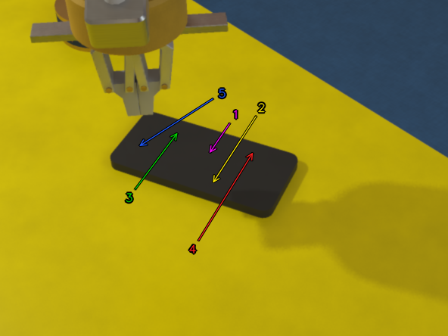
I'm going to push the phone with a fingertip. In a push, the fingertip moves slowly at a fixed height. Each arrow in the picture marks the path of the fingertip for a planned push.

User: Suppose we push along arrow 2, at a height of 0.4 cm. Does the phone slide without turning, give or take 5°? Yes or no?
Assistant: No
